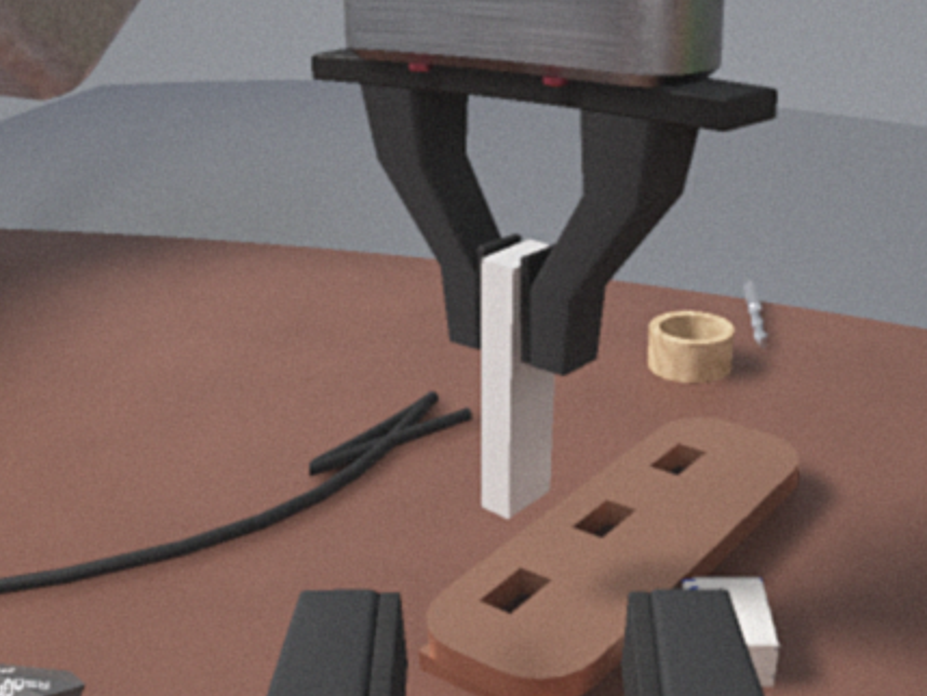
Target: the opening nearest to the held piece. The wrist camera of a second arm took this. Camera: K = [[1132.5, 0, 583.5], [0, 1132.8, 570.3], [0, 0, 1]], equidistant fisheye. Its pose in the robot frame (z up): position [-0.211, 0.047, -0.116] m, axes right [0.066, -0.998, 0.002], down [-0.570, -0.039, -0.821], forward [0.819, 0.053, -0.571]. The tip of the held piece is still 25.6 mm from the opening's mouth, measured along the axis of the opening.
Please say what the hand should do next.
Tilt the held piece's upper end 3° left and 2° farther from the camera, pivoting on its tip. Roll it 2° counterclockwise, as seen from its upper end. Shift the held piece 1 mm left and 1 mm closer to the camera. Then slide it straight in.
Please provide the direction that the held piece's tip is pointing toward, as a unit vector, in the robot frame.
[0.03, 0.05, -1.00]
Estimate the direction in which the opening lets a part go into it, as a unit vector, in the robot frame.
[0.00, 0.00, -1.00]
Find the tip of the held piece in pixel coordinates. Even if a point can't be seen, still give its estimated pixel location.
[516, 498]
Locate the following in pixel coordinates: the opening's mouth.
[515, 590]
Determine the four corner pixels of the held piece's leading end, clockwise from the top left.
[481, 506], [523, 478], [549, 490], [508, 518]
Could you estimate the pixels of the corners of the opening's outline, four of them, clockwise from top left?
[478, 600], [520, 567], [552, 579], [510, 614]
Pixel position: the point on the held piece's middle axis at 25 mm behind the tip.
[518, 404]
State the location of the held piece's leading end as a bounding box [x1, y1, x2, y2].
[481, 478, 549, 518]
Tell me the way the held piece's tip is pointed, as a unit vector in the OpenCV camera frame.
[-0.05, 0.80, 0.60]
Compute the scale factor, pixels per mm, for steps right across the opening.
4.1
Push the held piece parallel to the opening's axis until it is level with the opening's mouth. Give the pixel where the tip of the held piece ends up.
[519, 587]
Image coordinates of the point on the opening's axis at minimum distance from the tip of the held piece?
[512, 501]
